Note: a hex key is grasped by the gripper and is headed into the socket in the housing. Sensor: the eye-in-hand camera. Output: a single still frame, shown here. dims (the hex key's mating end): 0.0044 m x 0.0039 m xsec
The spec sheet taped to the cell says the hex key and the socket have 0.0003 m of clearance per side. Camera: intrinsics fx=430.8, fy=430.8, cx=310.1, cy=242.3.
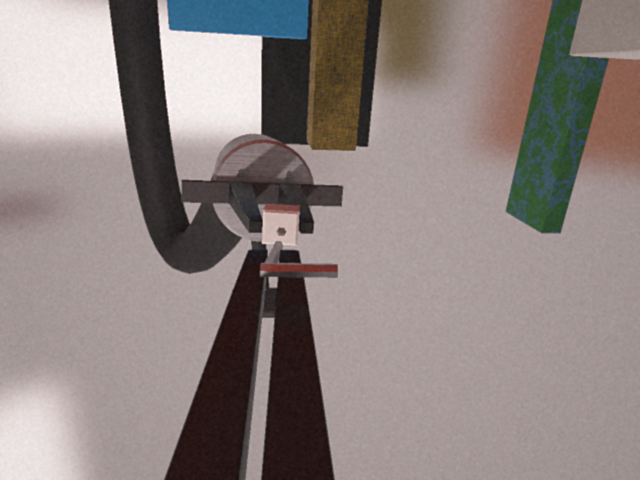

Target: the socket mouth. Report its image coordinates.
x=281, y=231
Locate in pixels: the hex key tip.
x=278, y=245
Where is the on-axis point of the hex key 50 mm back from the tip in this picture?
x=270, y=264
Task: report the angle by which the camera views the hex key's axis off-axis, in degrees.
8°
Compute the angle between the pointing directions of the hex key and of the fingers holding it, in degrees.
28°
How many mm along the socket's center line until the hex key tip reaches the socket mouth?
Can't tell exactly from nearly end-on: probably 7 to 29 mm. A side view would help.
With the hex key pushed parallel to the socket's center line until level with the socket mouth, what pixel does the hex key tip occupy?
x=281, y=231
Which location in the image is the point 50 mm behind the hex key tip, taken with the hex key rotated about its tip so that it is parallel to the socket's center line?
x=269, y=288
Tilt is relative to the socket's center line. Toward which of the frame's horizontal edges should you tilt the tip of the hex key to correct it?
Toward the top edge
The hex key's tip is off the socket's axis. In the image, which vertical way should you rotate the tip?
Up
